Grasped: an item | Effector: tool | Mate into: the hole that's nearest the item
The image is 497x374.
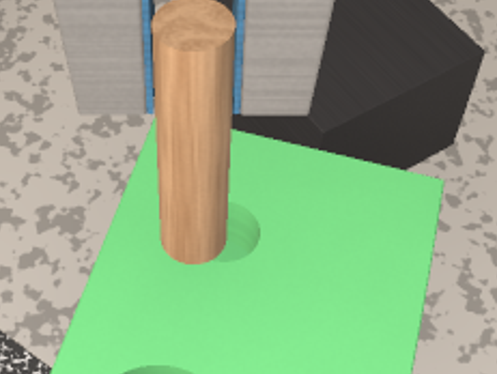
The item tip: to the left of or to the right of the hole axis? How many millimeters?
left, 5 mm
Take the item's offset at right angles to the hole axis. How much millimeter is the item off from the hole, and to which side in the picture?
5 mm to the left
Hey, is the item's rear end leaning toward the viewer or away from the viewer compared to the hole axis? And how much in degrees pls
away, 2°
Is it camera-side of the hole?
Yes.
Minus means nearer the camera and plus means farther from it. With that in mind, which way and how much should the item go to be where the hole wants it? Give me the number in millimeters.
+6 mm
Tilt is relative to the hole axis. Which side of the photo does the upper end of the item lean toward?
The left.
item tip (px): (193, 237)
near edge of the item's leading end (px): (191, 264)
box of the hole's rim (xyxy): [186, 201, 260, 261]
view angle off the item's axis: 36°
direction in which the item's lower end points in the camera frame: [0.00, 0.67, 0.74]
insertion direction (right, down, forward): [-0.03, 0.64, 0.77]
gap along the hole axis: 5 mm
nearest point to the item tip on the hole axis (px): (225, 212)
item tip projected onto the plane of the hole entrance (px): (192, 255)
